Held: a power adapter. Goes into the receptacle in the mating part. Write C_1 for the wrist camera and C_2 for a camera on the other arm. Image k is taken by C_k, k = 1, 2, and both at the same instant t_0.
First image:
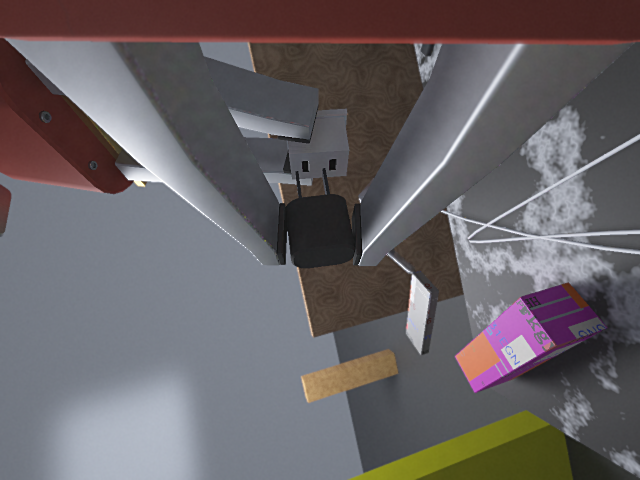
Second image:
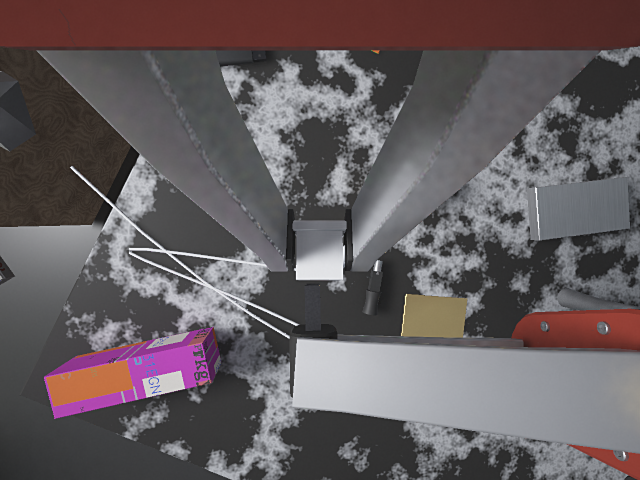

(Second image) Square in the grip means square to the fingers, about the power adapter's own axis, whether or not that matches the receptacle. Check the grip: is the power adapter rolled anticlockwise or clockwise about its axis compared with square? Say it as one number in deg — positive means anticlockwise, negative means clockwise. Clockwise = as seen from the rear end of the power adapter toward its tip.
0
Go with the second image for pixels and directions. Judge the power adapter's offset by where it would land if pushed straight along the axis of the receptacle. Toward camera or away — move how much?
4.3 mm away from the camera.
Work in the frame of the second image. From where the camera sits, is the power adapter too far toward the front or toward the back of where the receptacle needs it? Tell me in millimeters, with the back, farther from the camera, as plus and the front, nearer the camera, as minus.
-4.3 mm
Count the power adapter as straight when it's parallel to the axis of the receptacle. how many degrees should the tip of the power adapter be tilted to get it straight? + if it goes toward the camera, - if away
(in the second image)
-3°
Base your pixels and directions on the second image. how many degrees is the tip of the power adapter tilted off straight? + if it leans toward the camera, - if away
+3°
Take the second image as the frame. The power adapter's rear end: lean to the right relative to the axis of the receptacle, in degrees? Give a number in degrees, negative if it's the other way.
1
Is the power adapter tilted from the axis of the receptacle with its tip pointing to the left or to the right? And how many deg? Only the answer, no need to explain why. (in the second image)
Left, 1 degree
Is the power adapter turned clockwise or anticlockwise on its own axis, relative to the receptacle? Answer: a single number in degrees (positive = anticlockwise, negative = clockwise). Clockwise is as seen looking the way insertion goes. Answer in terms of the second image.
0
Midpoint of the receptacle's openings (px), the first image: x=319, y=165
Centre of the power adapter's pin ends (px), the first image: x=310, y=173
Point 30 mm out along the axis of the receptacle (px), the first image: x=325, y=221
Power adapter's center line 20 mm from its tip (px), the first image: x=316, y=208
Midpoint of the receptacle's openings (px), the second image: x=319, y=280
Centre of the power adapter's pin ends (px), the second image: x=312, y=284
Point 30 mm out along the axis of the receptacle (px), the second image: x=319, y=350
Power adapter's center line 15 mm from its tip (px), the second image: x=313, y=319
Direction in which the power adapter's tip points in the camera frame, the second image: [-0.02, -1.00, 0.09]
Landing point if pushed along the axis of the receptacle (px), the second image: x=312, y=279
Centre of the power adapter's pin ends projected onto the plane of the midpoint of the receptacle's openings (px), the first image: x=310, y=170
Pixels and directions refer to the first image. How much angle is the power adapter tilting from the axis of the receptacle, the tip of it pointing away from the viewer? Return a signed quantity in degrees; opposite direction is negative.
1
